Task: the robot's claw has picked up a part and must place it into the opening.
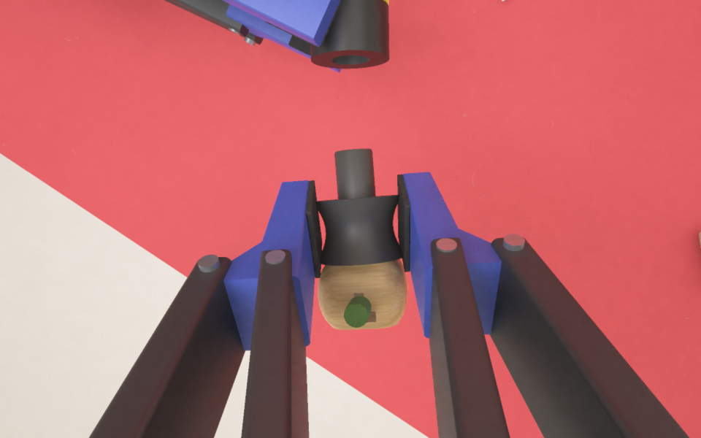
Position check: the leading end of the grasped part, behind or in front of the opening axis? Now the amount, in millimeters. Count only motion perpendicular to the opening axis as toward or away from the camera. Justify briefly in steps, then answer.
Tip at (353, 150), opening at (350, 60)
Gap along the axis ≈ 28.5 mm
Pushed straight in, it lands at (350, 53)
Its miss has a component of 6.4 px toward the viewer
Scale that way ≈ 0.8 px/mm
Offset = 6.4 / 0.8 = 8.0 mm
=> 8.0 mm in front

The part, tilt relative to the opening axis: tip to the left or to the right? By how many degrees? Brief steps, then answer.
Tip at (353, 150)
50 mm back along its center line: (365, 312)
If it were straight, that would be at (357, 310)
The difference has a component of 8.8 px to the right
At about 3.19 px/mm, that's 8.8 / 3.19 = 2.8 mm
Its tail end leans asin(2.8 / 50) = 3° that way, so its tip points to the left
=> 3° left

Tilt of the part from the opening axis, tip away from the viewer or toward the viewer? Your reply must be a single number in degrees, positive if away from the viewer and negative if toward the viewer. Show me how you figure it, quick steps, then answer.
If it were straight, the part would be seen about 88° from end-on
It's seen about 85° from end-on
Its tail end leans 88 - 85 = 3° toward the viewer, so its tip points away from the viewer
=> 3
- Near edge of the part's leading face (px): (353, 149)
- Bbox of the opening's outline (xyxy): [331, 55, 369, 64]
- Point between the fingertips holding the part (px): (358, 209)
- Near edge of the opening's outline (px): (350, 55)
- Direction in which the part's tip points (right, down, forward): [-0.08, -1.00, -0.06]
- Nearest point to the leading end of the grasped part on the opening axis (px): (352, 151)
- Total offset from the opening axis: 8.0 mm
